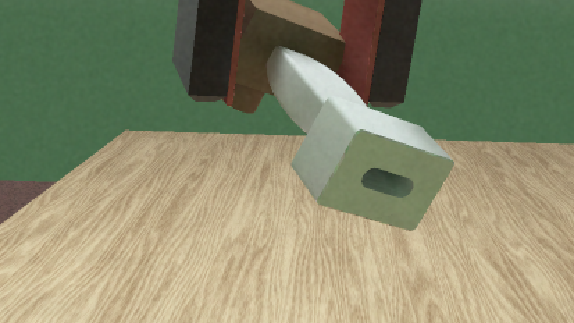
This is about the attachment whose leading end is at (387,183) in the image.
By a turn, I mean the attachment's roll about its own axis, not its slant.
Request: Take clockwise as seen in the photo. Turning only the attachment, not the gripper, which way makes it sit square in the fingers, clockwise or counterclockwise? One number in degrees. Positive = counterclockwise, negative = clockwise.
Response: +20
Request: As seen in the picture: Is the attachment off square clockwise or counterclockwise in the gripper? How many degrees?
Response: 20° clockwise
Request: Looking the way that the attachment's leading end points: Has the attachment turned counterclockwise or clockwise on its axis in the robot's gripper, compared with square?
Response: counterclockwise
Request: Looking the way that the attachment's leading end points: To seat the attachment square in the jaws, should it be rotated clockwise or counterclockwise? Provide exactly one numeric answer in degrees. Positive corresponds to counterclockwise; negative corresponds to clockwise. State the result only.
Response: -20
